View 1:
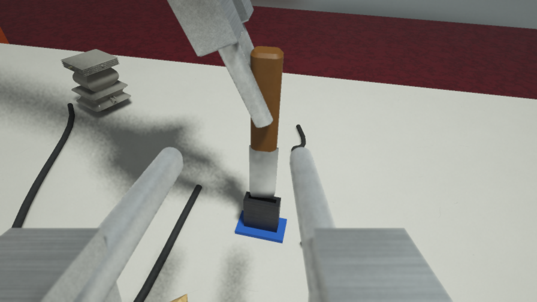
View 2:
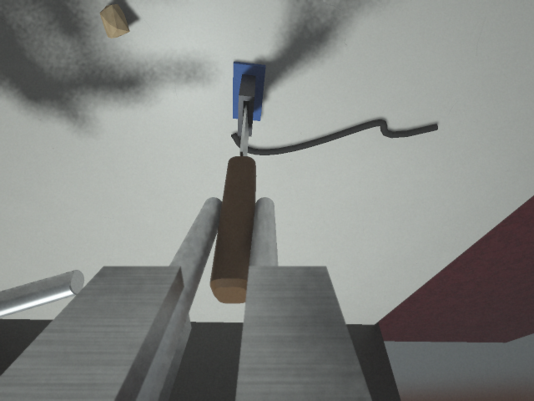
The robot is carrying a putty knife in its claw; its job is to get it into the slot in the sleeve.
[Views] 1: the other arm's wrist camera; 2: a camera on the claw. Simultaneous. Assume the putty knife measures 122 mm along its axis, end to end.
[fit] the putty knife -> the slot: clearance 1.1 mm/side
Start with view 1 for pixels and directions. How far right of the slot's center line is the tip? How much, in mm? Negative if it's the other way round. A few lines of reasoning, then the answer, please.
Tip at (262, 197), slot at (262, 198)
Gap along the axis ≈ 0.8 mm
Pushed straight in, it lands at (262, 197)
Its miss has a component of 0.2 px left
Scale that way ≈ 1.22 px/mm
Offset = 0.2 / 1.22 = 0.2 mm
Answer: -0.2
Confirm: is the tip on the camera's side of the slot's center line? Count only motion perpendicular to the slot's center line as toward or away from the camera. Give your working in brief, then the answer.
View 1: tip at (262, 197), slot at (262, 198)
View 2: tip at (247, 117), slot at (245, 117)
Let g be the gap along the axis, d the offset away from view 1's camera, and s the offset to the right in view 1
s ≈ -0.2 mm
In view 1 it looks 1.3 mm out along the axis: 0.66 g + 0.75 d = 1.3
In view 2 it looks 1.0 mm across the axis (right is positive): 0.97 d + 0.25 s = 1.0
Solving: g = 0.7 mm, d = 1.1 mm
Answer: no
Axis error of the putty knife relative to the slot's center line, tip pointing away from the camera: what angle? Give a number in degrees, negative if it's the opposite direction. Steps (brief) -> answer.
If it were straight, the putty knife would be seen about 41° from end-on
It's seen about 42° from end-on
Its back end leans 42 - 41 = 1° away from the camera, so its tip points towards the camera
Answer: -1
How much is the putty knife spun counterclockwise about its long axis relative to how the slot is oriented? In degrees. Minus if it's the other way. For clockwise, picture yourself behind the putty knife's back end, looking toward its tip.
+6
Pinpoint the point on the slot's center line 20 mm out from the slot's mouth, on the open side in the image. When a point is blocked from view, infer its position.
(262, 181)
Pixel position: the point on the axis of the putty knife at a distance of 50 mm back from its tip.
(263, 150)
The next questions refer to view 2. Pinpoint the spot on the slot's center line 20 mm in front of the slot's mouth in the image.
(243, 133)
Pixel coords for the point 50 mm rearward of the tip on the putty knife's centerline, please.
(243, 164)
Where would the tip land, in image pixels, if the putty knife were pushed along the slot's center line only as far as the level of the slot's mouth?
(247, 117)
